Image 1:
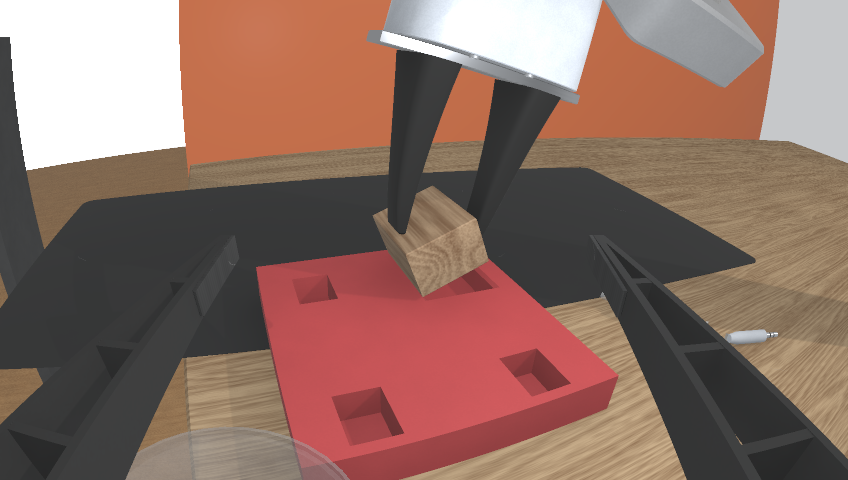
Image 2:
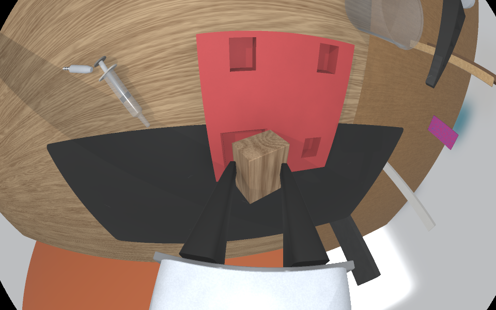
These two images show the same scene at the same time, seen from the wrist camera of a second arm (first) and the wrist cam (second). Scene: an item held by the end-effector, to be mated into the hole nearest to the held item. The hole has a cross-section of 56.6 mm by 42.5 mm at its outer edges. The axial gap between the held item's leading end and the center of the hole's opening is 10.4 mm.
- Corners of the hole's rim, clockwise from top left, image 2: [222, 134], [265, 130], [263, 171], [227, 176]
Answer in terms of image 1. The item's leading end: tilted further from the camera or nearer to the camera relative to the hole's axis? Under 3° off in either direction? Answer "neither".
Further
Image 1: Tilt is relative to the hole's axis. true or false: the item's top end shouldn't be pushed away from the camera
false
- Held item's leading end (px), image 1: [435, 257]
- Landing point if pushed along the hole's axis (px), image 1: [434, 272]
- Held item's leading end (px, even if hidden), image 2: [252, 158]
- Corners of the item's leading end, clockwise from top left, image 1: [389, 253], [445, 224], [487, 261], [423, 296]
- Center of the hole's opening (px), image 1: [441, 269]
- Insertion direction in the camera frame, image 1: [-0.05, 0.91, 0.41]
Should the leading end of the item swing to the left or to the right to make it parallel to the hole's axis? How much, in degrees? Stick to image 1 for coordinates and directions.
Left, 19°
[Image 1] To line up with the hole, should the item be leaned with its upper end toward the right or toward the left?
Its upper end should be leaned toward the right.
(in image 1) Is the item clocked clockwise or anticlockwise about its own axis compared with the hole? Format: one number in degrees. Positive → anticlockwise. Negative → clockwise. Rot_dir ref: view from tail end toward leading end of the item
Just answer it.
1
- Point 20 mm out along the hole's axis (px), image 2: [247, 167]
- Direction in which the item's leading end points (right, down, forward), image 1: [0.30, 0.80, 0.53]
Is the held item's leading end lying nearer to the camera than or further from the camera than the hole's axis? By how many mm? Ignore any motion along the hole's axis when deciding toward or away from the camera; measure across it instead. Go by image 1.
Nearer, 5 mm
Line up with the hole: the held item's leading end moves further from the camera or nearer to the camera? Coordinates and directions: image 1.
Further
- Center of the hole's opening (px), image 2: [244, 155]
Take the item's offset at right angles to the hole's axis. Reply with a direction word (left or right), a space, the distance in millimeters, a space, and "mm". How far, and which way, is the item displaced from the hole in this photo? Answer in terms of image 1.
left 4 mm
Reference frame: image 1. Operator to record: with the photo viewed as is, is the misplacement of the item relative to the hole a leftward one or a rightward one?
Leftward
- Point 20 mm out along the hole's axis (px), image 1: [443, 239]
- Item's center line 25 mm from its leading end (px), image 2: [266, 173]
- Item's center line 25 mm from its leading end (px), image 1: [422, 222]
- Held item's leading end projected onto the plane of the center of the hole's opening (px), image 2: [250, 152]
